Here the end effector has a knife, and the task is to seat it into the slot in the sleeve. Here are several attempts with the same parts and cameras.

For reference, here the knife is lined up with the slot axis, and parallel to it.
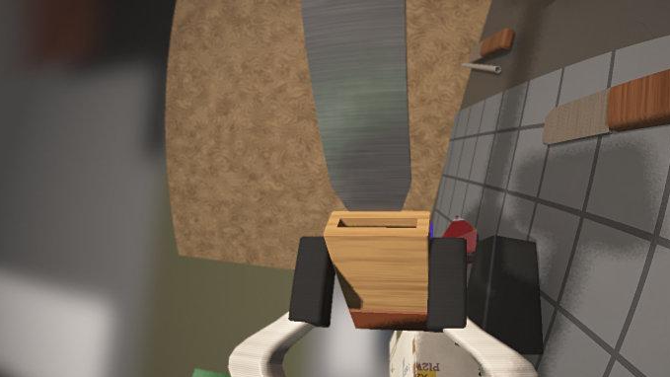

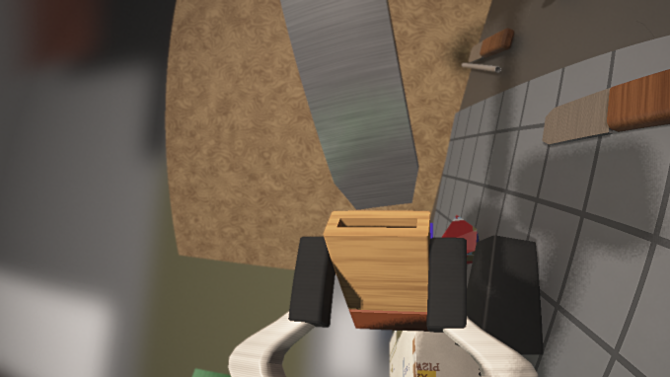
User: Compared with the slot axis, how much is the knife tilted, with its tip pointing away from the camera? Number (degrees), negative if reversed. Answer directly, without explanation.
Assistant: -6
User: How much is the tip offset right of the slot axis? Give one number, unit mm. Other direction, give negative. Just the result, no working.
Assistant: 2.3
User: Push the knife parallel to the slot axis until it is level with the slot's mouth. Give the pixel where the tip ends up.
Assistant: [387, 233]

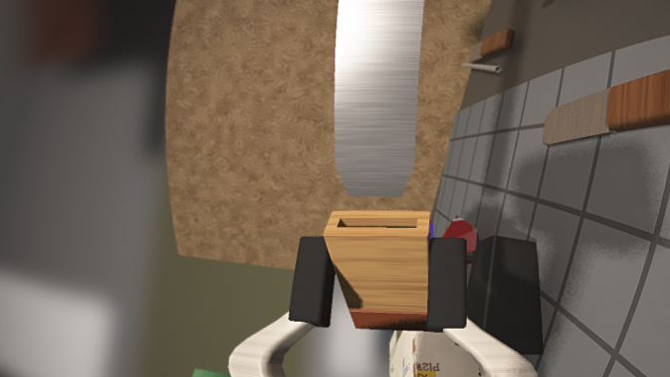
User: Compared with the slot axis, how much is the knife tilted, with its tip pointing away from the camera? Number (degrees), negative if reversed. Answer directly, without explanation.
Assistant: -18
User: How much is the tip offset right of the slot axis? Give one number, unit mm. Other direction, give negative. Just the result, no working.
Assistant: 0.6
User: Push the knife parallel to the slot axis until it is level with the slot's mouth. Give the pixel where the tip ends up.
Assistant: [378, 217]

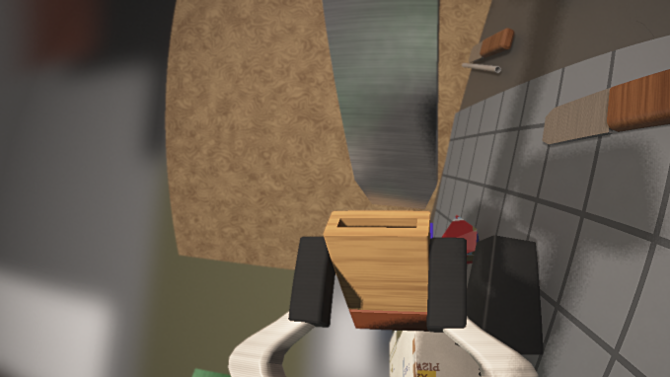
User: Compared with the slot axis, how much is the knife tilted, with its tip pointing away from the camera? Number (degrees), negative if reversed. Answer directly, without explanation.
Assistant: 8
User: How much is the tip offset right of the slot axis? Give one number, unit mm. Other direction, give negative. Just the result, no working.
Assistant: 5.9
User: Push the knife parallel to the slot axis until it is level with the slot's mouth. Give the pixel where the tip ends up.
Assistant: [400, 222]

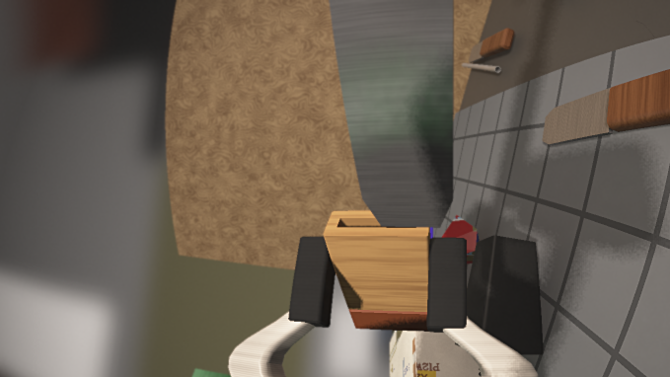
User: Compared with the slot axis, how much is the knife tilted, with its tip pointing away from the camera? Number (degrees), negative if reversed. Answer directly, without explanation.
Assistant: 0
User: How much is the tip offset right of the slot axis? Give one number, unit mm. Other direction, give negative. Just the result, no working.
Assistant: 7.8
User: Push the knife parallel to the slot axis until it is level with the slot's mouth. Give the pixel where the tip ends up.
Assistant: [412, 244]

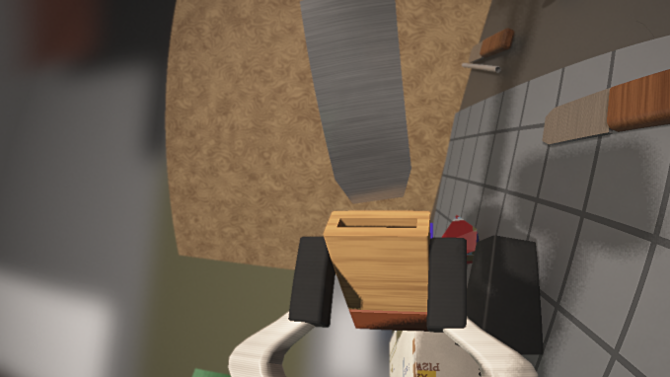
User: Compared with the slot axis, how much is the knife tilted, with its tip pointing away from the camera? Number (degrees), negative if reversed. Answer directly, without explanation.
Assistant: -5
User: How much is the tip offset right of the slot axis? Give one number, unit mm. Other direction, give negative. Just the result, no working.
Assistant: 1.2
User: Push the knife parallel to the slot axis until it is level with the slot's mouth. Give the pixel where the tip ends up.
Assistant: [379, 211]

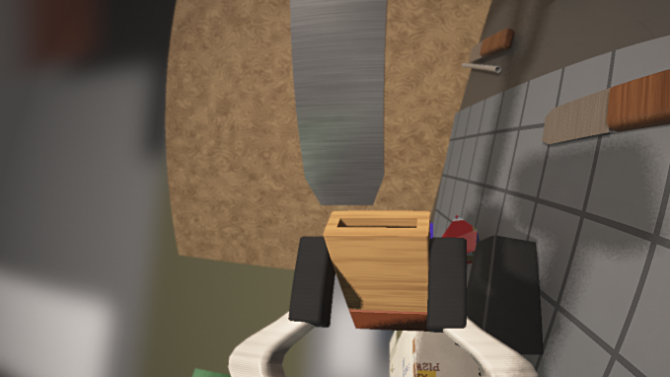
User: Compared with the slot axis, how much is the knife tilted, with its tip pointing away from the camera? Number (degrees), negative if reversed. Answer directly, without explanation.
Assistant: -4
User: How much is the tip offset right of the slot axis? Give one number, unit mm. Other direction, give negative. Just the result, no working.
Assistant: -6.4
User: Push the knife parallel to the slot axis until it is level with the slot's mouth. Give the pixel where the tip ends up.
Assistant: [351, 222]

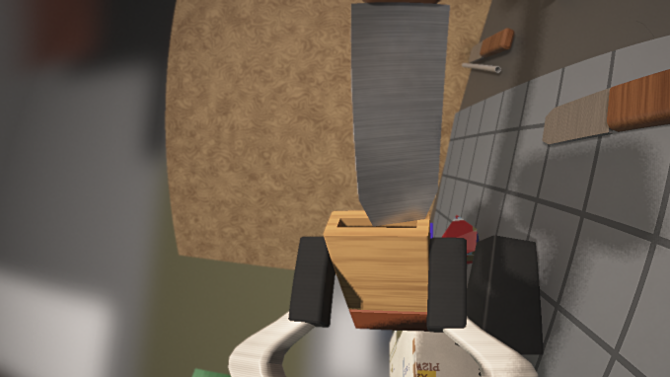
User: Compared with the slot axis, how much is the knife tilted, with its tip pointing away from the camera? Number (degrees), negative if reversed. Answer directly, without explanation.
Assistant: -6
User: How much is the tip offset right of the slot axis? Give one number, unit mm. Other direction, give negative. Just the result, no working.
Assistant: 5.5
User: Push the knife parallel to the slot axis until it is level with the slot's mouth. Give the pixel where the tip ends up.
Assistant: [399, 223]
